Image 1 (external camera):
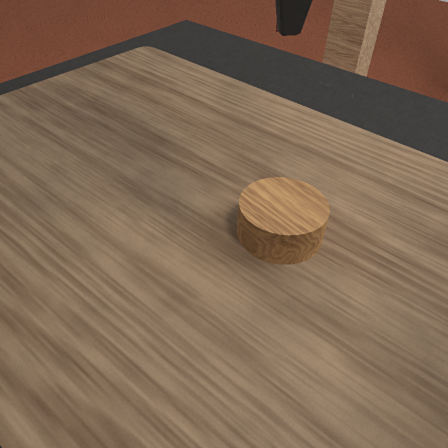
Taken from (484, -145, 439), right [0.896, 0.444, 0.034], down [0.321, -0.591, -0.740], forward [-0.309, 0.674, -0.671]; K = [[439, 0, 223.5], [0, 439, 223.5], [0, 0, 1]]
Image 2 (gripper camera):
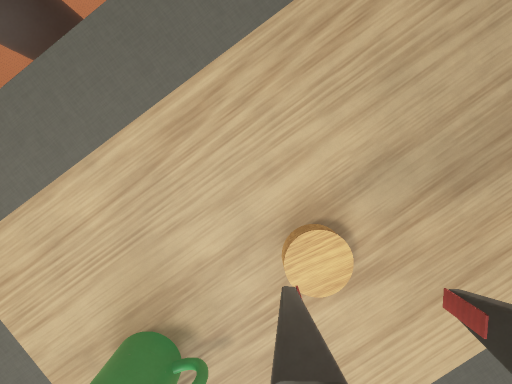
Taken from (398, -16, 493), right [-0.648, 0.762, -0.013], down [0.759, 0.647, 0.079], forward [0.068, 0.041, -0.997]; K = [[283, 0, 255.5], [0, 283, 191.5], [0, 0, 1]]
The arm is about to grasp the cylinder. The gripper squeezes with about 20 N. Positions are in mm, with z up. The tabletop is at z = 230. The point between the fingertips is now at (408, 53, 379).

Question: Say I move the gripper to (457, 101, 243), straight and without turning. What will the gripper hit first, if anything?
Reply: Nothing

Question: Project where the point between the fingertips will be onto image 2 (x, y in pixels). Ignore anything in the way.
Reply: (315, 301)

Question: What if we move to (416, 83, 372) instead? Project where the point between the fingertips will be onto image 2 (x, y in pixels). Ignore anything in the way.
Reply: (401, 345)

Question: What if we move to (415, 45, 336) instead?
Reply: (322, 261)

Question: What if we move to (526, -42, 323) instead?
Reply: (96, 298)

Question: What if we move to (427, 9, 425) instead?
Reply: (259, 321)
